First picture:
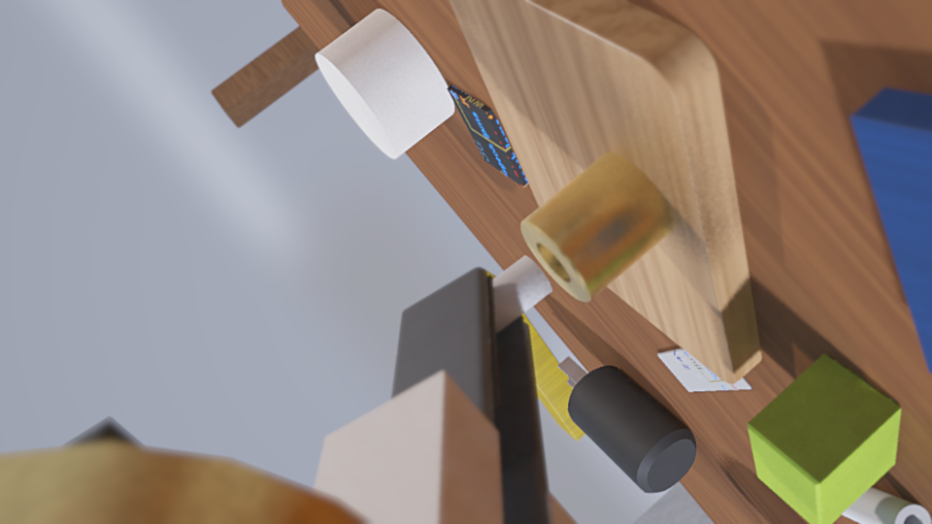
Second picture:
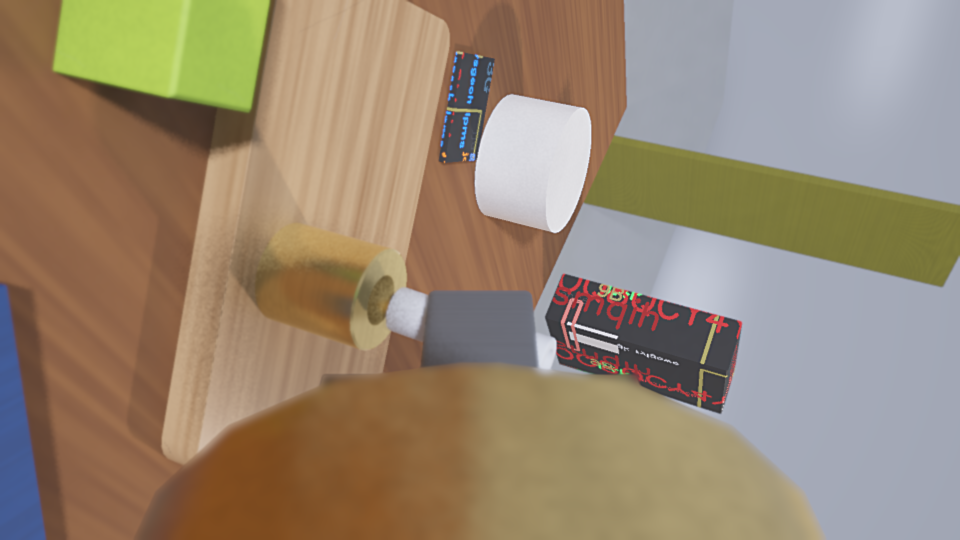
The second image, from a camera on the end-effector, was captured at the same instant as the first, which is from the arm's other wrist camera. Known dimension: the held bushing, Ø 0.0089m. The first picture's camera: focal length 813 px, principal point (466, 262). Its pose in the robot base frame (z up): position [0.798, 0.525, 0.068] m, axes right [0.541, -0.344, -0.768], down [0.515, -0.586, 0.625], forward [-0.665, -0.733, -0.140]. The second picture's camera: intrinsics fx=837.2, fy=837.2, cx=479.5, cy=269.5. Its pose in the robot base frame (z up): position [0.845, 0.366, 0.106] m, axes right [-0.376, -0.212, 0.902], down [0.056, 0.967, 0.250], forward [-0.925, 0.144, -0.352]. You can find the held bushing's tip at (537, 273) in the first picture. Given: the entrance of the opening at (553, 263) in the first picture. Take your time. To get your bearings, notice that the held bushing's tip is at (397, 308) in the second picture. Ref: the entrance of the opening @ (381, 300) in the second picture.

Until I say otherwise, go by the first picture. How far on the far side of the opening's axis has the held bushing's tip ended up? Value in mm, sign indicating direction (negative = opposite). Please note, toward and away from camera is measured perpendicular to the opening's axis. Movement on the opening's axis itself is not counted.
-1
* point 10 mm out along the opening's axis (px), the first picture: (515, 294)
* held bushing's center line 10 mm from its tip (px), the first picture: (498, 303)
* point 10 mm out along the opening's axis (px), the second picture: (425, 313)
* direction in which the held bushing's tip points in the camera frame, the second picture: [-0.90, -0.29, 0.33]
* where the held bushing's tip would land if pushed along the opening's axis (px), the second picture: (380, 303)
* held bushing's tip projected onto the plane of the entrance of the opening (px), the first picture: (552, 261)
